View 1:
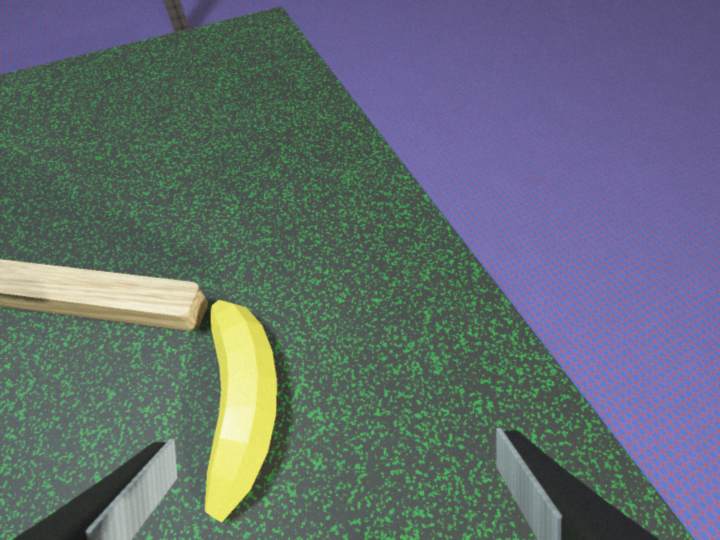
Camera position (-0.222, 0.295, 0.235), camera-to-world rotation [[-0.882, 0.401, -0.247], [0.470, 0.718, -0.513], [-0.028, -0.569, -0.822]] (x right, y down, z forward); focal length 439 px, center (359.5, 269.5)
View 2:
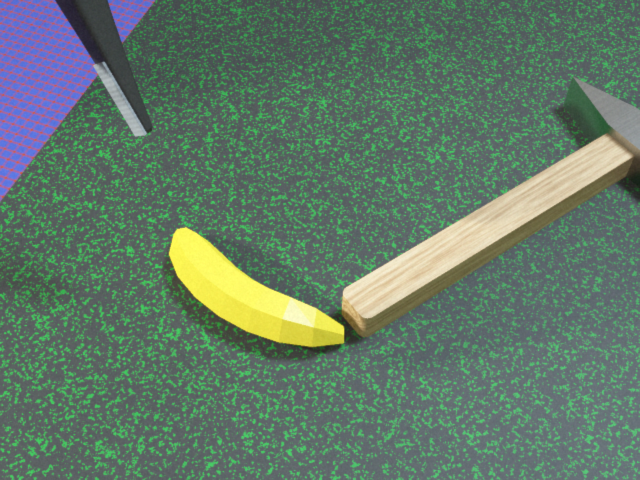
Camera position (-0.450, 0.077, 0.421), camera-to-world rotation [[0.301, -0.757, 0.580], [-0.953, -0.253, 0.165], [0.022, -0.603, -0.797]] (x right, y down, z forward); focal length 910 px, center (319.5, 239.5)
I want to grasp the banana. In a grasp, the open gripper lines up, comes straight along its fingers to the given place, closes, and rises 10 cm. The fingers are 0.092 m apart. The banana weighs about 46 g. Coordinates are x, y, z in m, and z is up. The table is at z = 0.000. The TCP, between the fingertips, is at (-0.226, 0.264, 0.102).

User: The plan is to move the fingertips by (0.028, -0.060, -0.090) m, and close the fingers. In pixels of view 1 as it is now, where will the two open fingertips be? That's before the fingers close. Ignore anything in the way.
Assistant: (157, 413) and (337, 407)

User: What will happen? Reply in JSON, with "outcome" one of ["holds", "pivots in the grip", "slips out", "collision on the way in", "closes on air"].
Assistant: {"outcome": "holds"}
